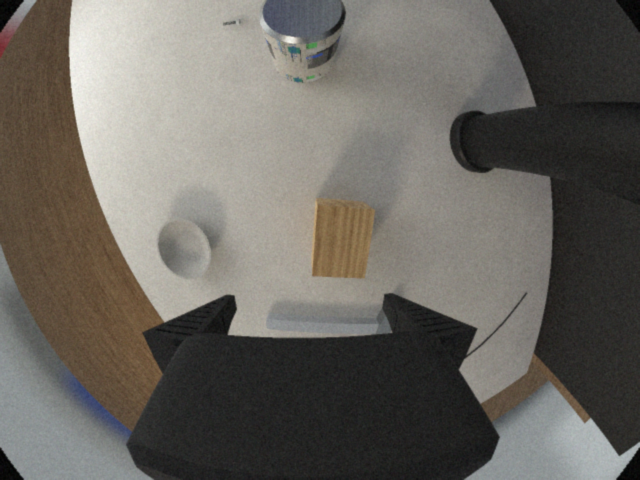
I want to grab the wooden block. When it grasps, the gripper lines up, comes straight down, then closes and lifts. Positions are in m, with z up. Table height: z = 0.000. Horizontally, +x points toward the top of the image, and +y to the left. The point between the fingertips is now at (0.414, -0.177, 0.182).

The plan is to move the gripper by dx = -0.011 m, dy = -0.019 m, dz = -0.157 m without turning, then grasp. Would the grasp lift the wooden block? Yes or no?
No

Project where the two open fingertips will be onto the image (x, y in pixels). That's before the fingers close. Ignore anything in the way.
(289, 237) and (359, 237)

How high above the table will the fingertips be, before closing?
0.025 m

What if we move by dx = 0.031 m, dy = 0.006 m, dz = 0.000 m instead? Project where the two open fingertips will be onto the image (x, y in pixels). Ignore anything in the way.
(216, 250) and (377, 249)

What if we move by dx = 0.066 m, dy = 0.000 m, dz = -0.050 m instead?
(247, 176) and (369, 176)
